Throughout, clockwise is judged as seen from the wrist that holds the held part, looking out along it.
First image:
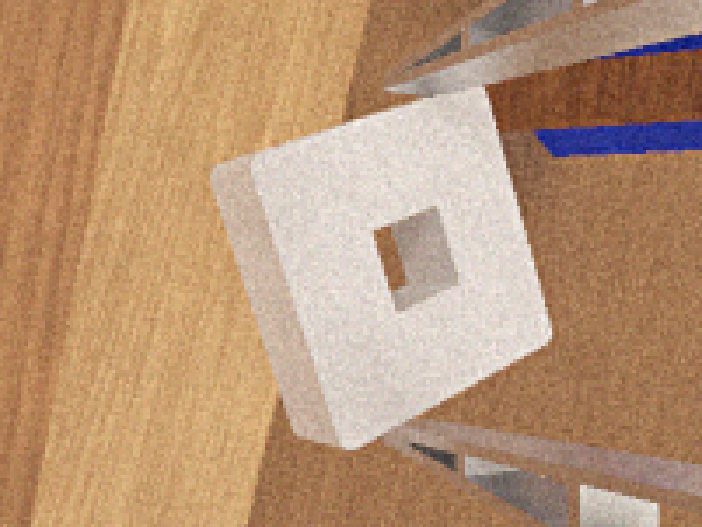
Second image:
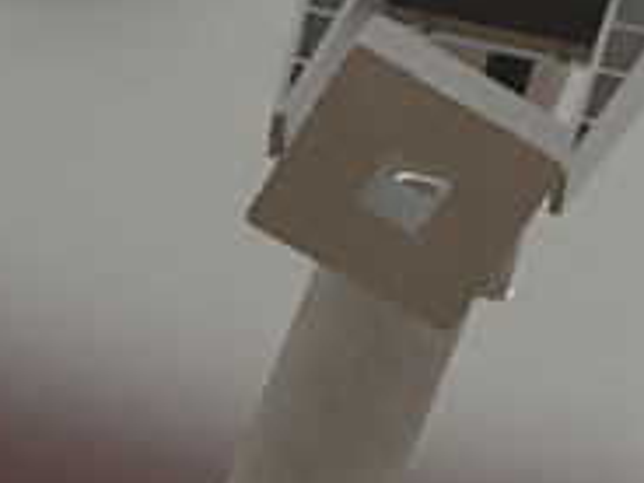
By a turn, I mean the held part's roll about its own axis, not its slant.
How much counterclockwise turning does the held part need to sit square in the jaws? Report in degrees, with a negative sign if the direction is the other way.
-21
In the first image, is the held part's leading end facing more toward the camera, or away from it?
away
